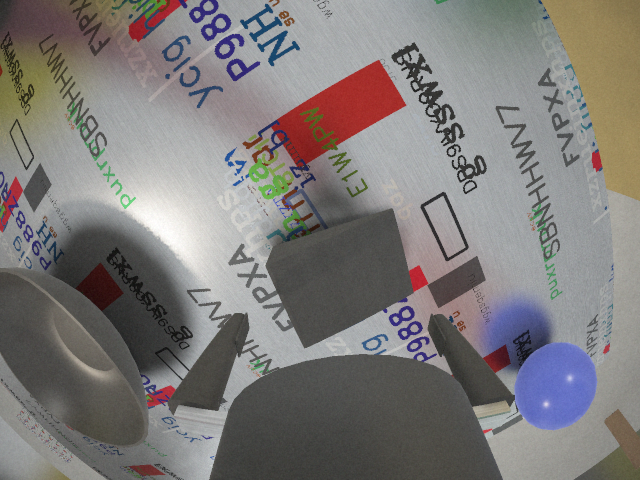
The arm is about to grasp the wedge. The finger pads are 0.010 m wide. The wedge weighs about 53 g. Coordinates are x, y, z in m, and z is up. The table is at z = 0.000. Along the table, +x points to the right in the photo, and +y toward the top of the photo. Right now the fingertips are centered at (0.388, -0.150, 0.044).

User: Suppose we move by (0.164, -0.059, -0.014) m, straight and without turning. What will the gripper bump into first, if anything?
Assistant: The ball

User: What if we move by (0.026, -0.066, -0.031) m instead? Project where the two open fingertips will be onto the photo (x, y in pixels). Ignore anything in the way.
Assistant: (307, 373) and (433, 369)

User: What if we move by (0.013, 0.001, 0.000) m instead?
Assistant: (275, 319) and (453, 317)

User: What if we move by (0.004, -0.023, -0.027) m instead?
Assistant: (269, 326) and (415, 326)

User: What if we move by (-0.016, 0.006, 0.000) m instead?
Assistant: (215, 309) and (399, 313)
